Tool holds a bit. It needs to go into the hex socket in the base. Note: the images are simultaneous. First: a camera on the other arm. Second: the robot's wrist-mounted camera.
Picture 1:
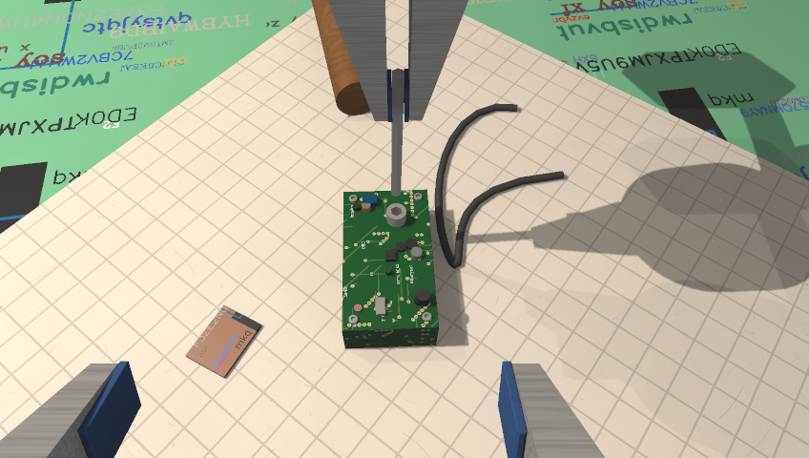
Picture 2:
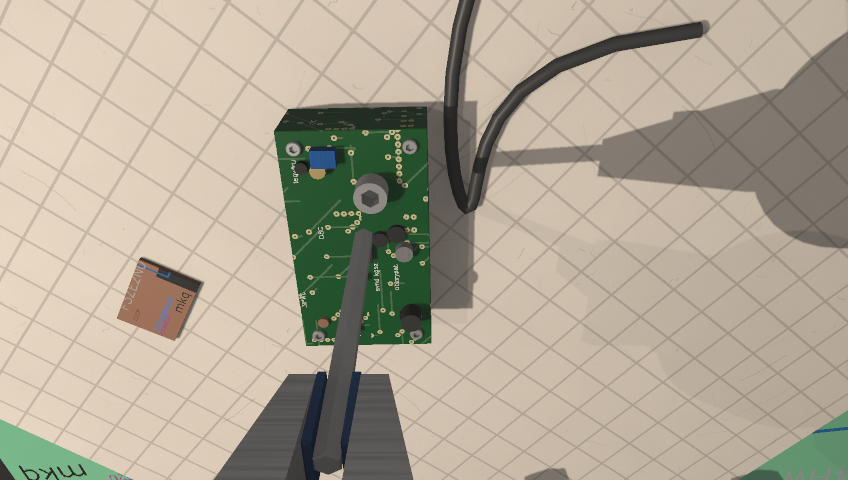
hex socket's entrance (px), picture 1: (396, 211)
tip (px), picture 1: (396, 192)
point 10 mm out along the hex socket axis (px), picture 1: (396, 200)
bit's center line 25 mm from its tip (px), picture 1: (396, 160)
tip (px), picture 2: (364, 236)
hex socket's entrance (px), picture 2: (370, 198)
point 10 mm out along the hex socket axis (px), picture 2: (367, 213)
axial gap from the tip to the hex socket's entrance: 19 mm
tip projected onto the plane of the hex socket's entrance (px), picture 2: (369, 205)
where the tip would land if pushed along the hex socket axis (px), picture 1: (395, 214)
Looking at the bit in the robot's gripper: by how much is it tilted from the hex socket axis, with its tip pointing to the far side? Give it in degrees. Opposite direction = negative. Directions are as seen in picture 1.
0
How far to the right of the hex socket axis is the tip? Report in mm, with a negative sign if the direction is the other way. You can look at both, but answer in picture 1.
0
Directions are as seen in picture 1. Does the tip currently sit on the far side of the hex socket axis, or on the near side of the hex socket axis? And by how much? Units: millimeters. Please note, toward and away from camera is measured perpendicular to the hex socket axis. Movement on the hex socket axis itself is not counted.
2 mm to the near side
